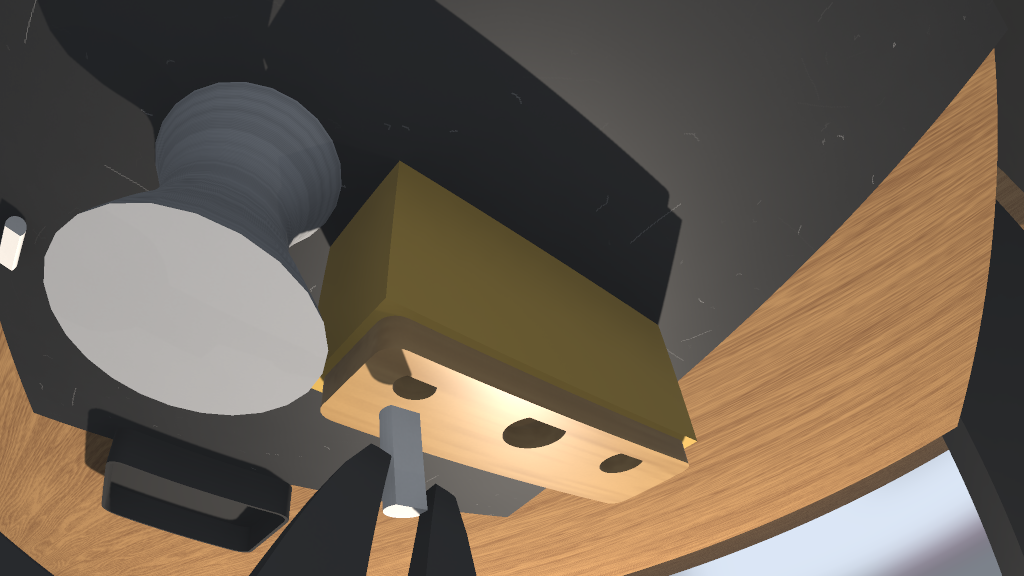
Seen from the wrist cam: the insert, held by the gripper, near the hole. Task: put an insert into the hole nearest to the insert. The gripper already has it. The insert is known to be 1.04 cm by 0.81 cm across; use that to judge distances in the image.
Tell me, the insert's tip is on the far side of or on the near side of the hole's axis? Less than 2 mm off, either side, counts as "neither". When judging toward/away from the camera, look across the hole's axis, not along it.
neither
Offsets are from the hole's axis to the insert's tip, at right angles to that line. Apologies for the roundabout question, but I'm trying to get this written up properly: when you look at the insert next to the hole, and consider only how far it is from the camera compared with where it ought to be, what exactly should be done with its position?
Move it closer to the camera
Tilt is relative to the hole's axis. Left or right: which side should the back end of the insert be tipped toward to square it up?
Left
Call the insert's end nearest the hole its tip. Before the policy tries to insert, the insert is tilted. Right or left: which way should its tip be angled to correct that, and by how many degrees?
Right, 4 degrees
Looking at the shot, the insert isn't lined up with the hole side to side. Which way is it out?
Left
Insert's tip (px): (399, 414)
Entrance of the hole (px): (414, 387)
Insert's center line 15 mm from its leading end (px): (402, 468)
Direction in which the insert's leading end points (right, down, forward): [-0.15, -0.74, 0.65]
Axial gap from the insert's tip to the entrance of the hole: 7 mm
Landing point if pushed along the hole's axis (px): (400, 390)
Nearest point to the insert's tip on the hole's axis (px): (414, 411)
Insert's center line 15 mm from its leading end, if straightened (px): (398, 467)
